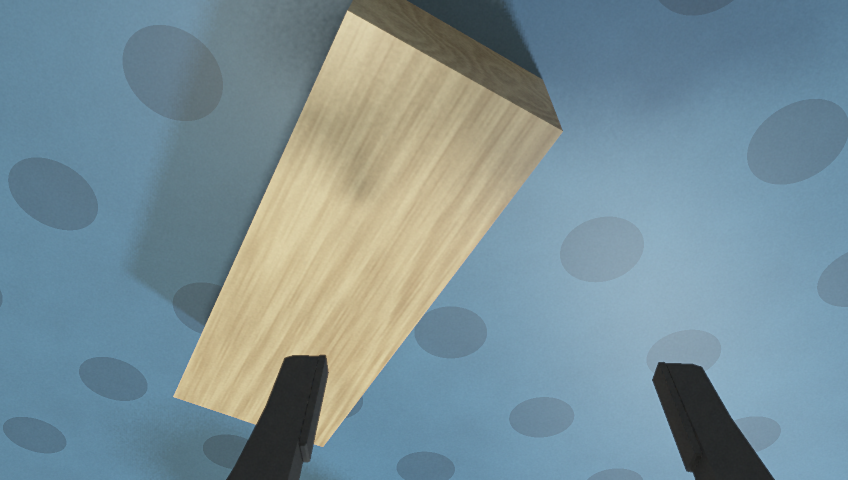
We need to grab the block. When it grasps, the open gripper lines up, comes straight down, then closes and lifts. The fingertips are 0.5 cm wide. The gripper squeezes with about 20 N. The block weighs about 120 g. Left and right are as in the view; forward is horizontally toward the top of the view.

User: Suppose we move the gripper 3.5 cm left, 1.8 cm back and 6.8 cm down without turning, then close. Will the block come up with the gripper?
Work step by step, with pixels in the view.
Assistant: Open fingertips: (255, 228) and (453, 231)
Their height above the table: 0.5 cm
Way in: a finger hits the block at (227, 290).
Answer: No.

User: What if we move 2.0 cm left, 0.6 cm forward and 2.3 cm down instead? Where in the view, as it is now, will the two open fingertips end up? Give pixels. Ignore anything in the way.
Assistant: (247, 258) and (528, 263)

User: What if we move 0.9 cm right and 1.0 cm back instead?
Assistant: (377, 399) and (687, 406)
